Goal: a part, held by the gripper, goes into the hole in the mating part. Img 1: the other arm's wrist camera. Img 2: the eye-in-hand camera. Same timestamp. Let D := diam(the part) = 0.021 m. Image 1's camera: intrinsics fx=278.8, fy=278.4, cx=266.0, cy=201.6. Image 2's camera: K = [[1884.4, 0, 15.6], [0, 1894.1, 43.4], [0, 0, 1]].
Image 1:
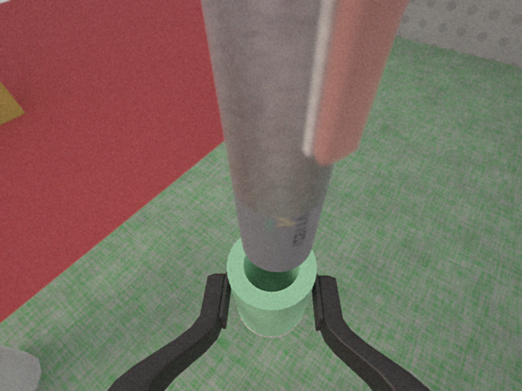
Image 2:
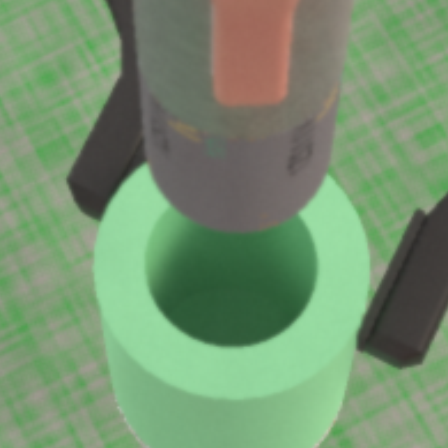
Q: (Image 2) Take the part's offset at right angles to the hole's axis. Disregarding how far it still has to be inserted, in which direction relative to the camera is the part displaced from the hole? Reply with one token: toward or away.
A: away
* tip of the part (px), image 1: x=277, y=239
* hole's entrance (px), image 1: x=271, y=263
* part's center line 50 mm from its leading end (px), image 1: x=284, y=79
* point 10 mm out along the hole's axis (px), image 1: x=271, y=252
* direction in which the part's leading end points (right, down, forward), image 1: [0.01, 0.60, 0.80]
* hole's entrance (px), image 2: x=230, y=263
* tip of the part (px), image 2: x=237, y=146
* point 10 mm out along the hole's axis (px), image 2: x=231, y=236
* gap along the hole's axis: 27 mm
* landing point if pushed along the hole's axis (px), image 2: x=235, y=229
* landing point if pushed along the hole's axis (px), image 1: x=275, y=274
